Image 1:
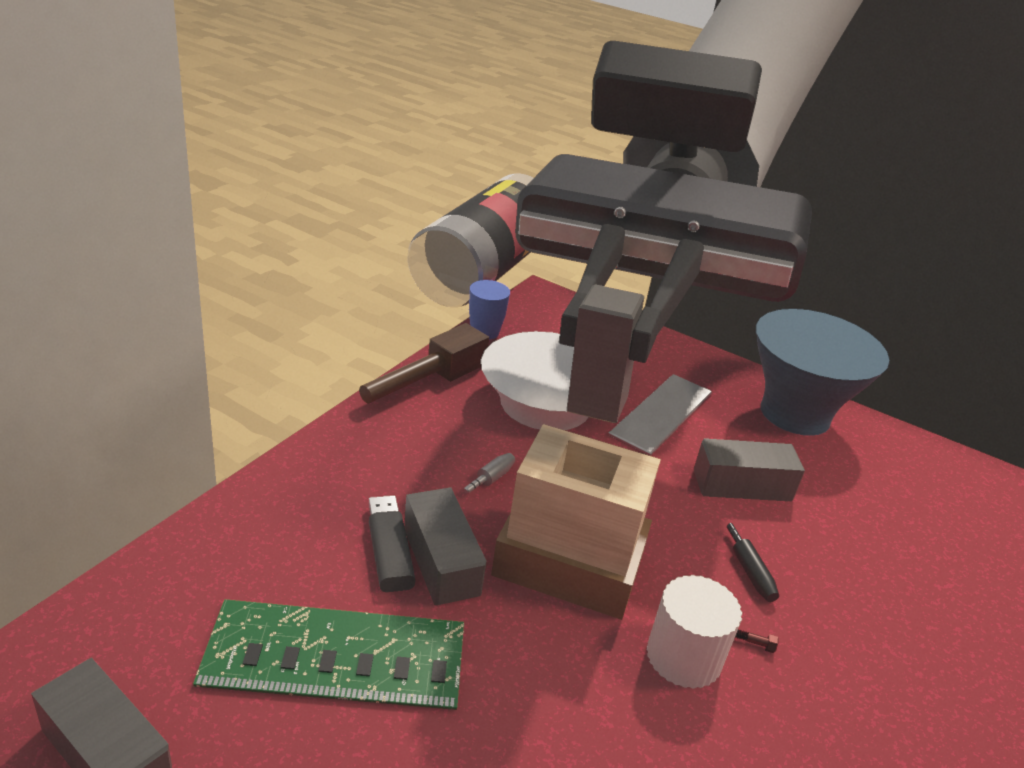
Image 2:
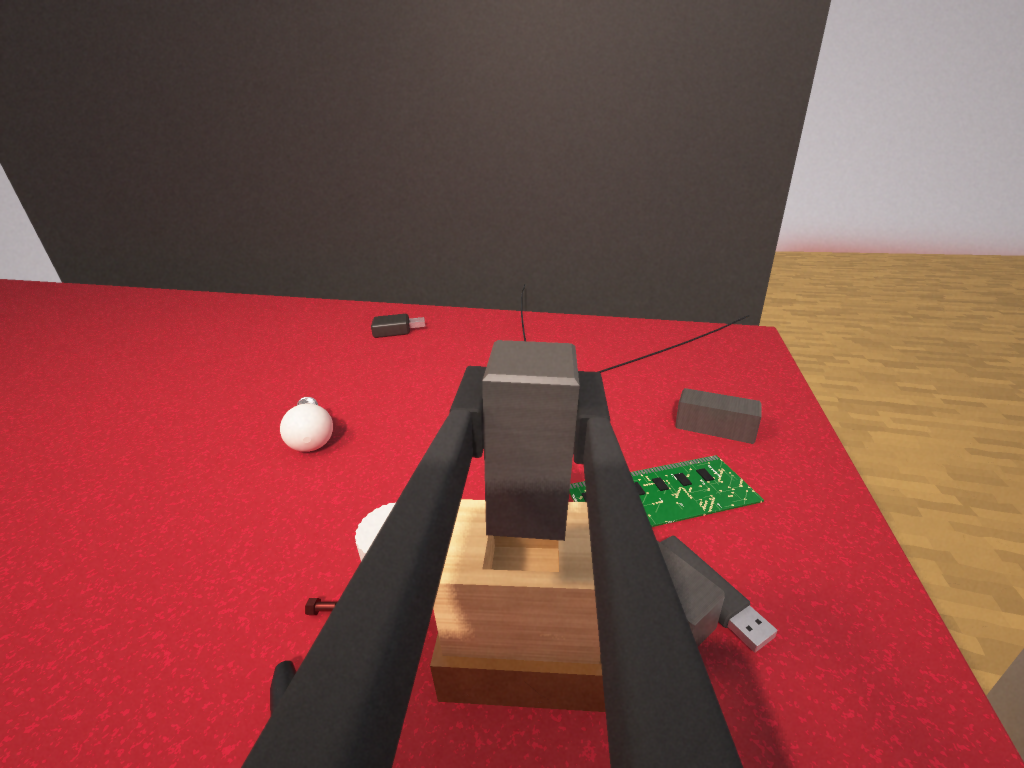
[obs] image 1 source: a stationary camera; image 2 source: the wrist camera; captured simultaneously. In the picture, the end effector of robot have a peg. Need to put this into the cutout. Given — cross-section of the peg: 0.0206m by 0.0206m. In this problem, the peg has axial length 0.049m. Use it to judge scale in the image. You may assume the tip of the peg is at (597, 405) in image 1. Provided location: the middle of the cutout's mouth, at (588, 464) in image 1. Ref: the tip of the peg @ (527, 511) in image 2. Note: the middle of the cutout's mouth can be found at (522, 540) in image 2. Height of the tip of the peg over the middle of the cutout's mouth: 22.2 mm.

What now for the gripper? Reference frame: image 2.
Tilt the peg's upper end 3.2° left, pivoting on its tip. Move the peg 1.7 mm left and 10.2 mm farther from the camera. Then guide it straight in.
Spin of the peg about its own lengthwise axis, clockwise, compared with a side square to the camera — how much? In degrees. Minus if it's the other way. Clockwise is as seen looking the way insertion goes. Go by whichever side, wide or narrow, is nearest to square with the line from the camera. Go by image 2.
1.6
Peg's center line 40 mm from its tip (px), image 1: (609, 318)
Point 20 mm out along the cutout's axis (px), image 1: (596, 425)
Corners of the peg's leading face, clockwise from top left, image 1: (581, 389), (624, 399), (614, 423), (569, 412)
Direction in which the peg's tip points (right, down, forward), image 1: [-0.07, 0.84, 0.54]
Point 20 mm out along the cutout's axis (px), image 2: (520, 493)
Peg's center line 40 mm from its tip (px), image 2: (531, 389)
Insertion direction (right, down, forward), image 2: [0.04, 0.89, 0.45]
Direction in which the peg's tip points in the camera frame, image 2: [-0.02, 0.88, 0.47]
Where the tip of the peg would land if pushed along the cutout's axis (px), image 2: (529, 566)
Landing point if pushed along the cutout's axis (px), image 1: (588, 448)
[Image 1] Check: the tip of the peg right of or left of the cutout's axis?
Left
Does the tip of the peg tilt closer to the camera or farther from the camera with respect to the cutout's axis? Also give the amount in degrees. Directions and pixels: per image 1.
Closer, 1.3°
